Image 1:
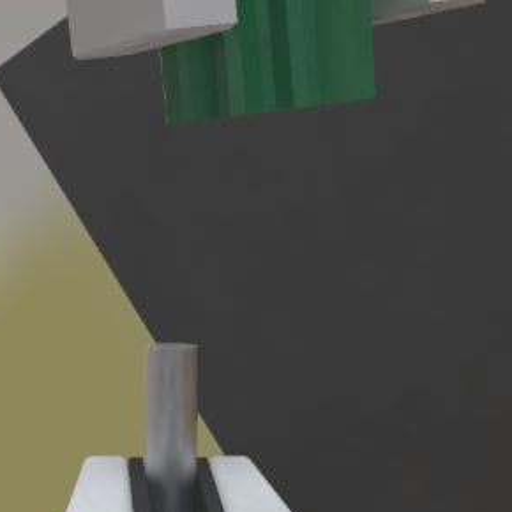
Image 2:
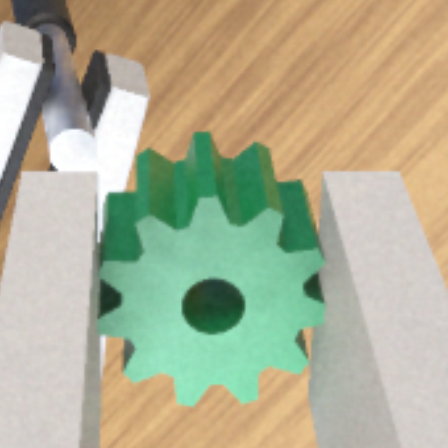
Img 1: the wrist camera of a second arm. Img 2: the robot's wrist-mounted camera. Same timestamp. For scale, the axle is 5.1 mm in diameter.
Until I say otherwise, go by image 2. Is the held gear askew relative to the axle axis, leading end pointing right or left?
Right
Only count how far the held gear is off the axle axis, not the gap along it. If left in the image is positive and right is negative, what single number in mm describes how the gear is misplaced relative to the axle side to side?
-10.0 mm
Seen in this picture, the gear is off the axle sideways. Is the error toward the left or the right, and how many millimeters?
Toward the right, 10.0 mm
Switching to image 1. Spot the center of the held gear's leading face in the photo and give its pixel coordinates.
(270, 110)
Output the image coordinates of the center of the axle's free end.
(171, 346)
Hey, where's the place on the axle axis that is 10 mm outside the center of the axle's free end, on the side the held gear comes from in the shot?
(172, 243)
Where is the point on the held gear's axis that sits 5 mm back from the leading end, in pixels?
(265, 57)
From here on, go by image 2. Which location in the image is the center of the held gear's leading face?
(206, 232)
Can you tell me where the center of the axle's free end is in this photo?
(74, 152)
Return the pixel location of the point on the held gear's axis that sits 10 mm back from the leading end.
(210, 281)
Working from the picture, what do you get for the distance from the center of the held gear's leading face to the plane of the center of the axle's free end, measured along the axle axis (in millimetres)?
22.6 mm
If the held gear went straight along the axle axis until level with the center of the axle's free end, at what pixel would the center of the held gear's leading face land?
(170, 145)
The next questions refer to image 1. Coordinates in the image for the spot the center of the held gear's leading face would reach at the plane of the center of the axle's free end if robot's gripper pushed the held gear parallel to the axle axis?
(264, 341)
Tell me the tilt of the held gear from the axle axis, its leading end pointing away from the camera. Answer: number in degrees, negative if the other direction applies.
4
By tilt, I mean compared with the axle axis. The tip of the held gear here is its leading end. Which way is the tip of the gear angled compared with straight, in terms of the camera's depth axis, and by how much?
Away from the camera, 4°
